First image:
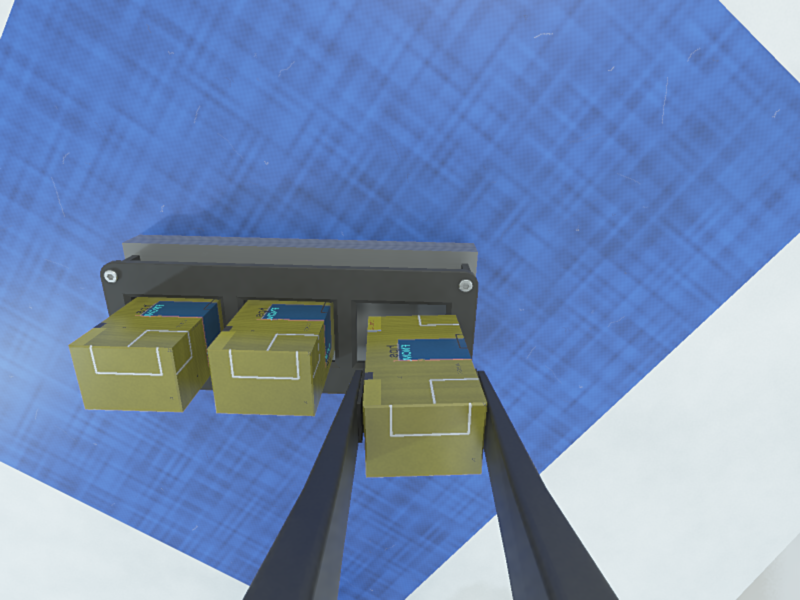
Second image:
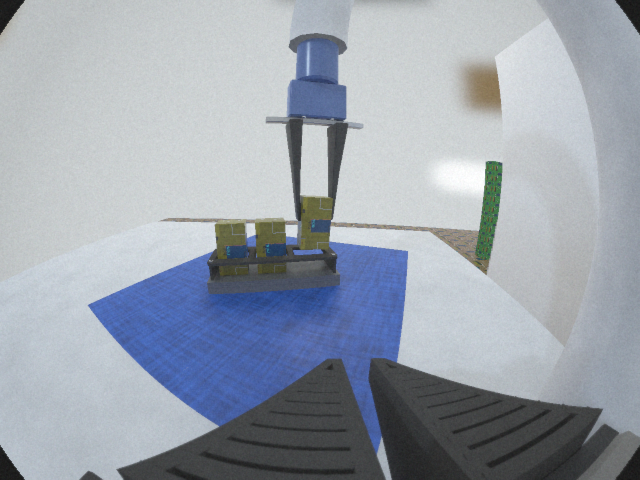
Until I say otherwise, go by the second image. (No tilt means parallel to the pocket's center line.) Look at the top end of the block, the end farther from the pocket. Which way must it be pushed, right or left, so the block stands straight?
Left

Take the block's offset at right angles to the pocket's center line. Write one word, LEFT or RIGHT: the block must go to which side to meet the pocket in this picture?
LEFT
